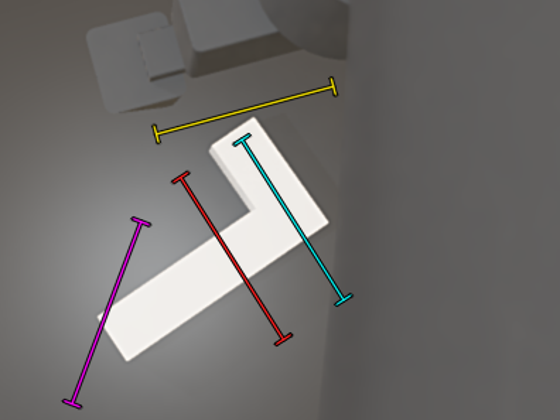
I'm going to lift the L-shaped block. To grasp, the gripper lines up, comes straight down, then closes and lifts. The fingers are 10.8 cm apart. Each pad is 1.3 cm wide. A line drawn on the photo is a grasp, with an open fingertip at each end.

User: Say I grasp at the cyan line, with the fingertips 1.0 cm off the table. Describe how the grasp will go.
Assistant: A finger hits the L-shaped block on the way in.
